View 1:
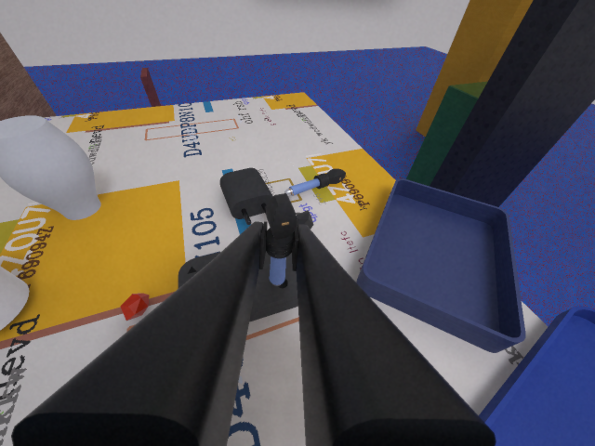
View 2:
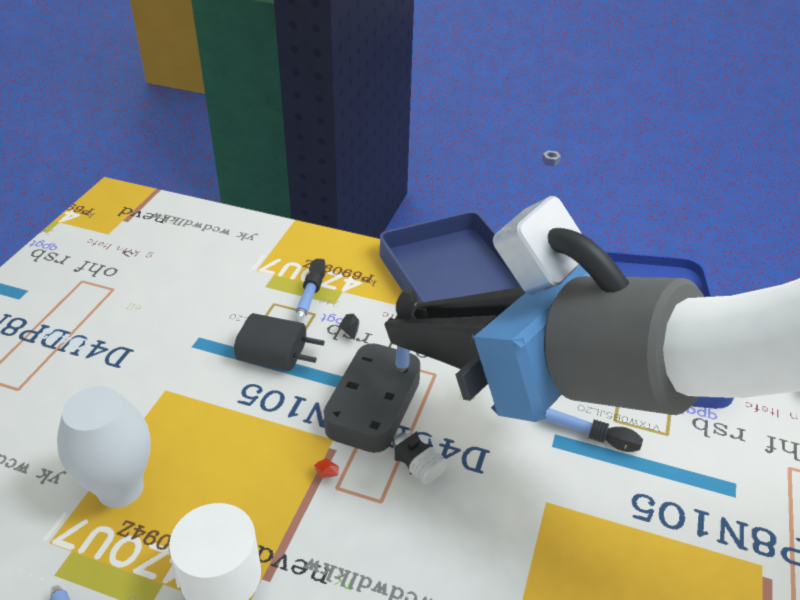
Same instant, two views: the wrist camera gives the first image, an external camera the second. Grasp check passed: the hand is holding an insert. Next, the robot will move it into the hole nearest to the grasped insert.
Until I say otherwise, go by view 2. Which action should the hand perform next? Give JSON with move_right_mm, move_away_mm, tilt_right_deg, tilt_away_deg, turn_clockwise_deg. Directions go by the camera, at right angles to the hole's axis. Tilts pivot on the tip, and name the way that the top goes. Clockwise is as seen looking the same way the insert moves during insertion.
{"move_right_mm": 0.8, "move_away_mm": 3.9, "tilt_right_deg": -2, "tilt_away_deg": -2, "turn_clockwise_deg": 0}
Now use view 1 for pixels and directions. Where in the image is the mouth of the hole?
(282, 283)
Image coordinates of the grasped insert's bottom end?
(276, 283)
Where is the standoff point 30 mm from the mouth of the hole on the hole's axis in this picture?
(282, 257)
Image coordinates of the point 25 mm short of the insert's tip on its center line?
(278, 261)
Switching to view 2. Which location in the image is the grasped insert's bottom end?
(401, 370)
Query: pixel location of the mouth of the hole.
(402, 369)
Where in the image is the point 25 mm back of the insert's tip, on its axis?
(403, 344)
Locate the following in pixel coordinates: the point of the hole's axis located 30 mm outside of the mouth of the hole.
(403, 340)
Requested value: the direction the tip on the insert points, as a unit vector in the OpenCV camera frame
[-0.05, 0.77, 0.63]
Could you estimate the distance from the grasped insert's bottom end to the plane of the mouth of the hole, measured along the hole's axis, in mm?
3.2 mm
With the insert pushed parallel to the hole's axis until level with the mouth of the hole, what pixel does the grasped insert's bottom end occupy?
(401, 373)
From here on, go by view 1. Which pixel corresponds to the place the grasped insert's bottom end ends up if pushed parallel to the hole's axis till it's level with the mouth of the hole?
(276, 285)
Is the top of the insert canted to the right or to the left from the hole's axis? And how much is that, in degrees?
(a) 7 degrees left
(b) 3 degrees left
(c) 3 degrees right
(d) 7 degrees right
c
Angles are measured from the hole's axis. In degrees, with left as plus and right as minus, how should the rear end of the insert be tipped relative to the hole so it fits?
+3°
